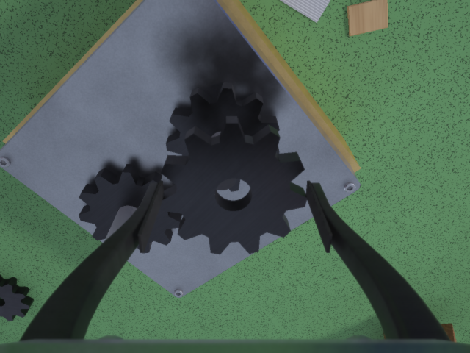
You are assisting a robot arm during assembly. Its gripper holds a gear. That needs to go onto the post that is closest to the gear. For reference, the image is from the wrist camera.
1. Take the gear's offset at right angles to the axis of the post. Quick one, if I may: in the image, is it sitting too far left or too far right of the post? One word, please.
right
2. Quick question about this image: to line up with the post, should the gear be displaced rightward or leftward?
It should be displaced leftward.
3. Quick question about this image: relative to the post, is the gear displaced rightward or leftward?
It's displaced rightward.
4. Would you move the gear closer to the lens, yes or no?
No
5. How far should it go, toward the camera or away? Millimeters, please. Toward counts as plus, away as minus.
-1.5 mm
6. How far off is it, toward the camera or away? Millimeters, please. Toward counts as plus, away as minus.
+1.5 mm
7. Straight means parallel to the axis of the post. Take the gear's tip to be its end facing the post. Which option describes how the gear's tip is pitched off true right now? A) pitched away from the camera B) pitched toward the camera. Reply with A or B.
A
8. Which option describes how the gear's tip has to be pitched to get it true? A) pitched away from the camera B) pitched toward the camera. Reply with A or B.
B
